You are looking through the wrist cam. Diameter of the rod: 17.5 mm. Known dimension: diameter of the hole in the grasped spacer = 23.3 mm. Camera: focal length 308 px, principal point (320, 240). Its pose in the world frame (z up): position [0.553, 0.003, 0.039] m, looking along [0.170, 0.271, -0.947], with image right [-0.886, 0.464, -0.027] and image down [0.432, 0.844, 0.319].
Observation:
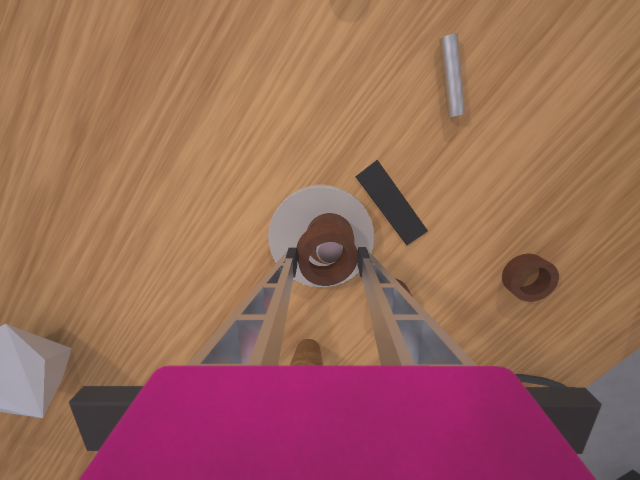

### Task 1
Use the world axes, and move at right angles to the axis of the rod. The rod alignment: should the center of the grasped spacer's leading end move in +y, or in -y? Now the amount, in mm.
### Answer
5.4 mm +y
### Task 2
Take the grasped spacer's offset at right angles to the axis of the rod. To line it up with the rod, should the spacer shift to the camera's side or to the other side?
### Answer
the other side
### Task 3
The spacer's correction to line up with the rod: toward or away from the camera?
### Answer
Away
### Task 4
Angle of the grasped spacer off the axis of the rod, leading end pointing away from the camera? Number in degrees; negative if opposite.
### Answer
-7
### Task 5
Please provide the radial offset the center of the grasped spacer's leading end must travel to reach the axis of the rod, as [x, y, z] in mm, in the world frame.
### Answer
[-1.0, 5.4, 0.0]
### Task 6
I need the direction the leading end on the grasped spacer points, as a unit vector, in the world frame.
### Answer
[0.12, -0.20, -0.97]
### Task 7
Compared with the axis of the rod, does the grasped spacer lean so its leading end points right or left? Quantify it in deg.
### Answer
12° left
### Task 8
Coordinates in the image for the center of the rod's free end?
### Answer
(329, 252)
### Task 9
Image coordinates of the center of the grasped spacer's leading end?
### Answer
(324, 249)
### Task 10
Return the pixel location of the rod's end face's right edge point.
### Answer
(341, 252)
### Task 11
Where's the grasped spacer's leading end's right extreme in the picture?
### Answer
(351, 247)
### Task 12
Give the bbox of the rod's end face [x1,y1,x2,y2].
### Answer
[318, 241, 341, 262]
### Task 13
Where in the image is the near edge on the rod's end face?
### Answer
(330, 241)
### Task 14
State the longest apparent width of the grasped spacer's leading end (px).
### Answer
57
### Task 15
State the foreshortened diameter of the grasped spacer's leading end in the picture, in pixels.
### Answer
49
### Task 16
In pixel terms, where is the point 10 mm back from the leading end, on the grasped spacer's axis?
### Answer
(327, 257)
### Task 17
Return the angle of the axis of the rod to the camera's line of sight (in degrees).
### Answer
21
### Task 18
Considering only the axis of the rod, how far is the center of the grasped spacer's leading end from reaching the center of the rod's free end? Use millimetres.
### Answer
7.3 mm
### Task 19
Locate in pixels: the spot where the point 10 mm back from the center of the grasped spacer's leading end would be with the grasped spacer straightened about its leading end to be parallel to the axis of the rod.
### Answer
(324, 255)
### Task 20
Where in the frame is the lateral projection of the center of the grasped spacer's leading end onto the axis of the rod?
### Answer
(329, 256)
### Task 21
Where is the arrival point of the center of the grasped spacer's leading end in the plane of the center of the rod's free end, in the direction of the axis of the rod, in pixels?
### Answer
(324, 245)
